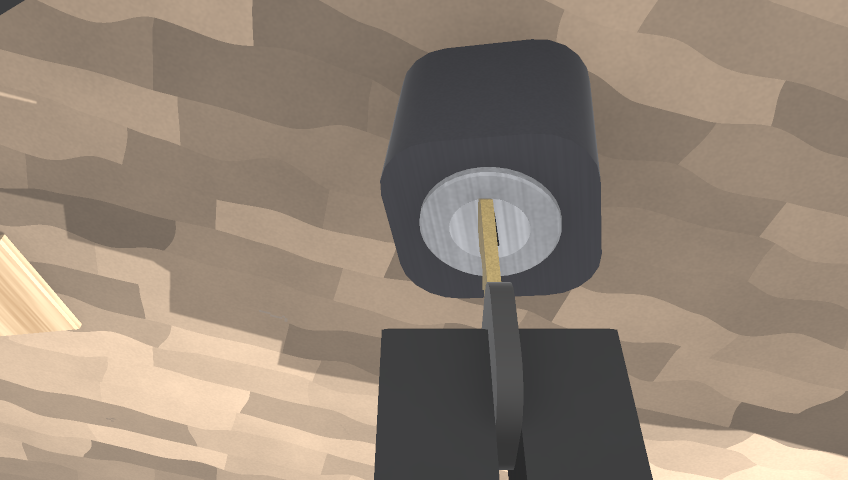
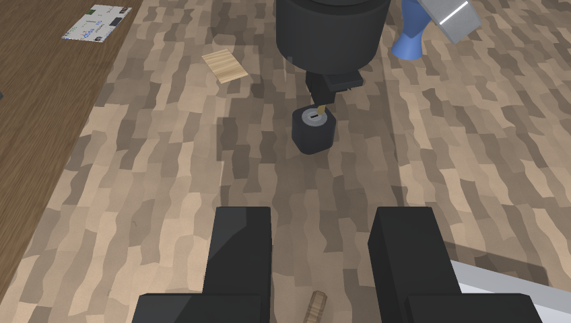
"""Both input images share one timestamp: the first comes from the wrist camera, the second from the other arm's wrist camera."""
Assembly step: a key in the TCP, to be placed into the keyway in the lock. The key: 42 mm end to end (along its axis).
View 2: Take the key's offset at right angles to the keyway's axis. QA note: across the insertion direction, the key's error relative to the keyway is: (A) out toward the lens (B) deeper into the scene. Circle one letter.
B
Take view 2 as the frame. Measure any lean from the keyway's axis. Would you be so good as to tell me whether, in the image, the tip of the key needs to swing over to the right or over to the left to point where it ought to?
It needs to swing 2° over to the right.
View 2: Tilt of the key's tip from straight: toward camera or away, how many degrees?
Away, 6°
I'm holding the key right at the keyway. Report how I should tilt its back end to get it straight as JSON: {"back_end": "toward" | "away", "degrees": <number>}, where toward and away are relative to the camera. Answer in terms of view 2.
{"back_end": "away", "degrees": 6}
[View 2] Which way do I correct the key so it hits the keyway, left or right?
left
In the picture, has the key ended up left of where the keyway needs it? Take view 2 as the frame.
No
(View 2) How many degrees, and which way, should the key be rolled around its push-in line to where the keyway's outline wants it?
10° counterclockwise.
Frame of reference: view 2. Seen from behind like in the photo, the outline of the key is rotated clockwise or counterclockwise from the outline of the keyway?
clockwise
